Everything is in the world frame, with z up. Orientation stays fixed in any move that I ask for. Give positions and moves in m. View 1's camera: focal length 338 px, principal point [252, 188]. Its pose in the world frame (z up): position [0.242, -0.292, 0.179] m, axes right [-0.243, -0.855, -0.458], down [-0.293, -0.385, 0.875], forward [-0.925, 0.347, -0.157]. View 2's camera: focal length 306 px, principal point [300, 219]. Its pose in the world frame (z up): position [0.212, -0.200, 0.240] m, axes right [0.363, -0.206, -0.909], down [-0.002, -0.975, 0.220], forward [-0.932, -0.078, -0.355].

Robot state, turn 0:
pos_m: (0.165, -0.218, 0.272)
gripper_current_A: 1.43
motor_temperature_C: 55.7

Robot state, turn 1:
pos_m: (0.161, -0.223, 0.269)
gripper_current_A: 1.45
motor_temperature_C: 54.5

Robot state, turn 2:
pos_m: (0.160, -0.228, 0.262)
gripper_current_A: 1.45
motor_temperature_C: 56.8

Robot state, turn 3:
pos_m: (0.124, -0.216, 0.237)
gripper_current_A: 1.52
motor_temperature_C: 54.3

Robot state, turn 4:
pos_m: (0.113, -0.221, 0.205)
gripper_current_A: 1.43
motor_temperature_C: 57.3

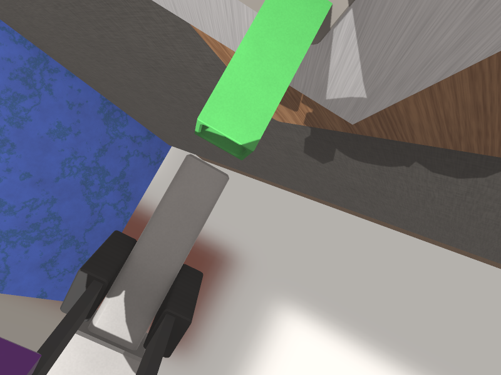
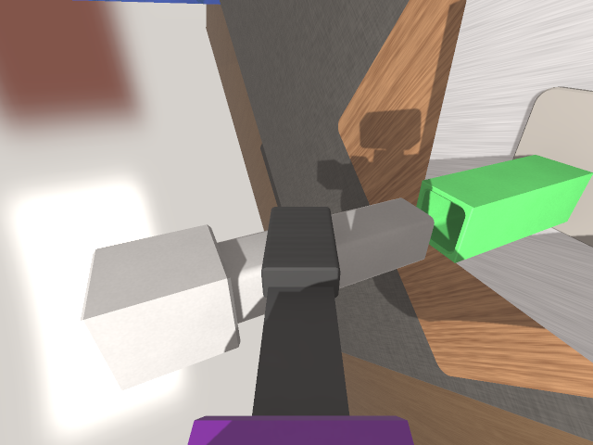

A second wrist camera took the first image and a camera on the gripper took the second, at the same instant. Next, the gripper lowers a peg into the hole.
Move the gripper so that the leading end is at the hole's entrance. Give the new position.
(0.113, -0.221, 0.192)

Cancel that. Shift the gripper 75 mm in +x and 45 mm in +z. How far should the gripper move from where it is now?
(0.075, 0.000, 0.045)
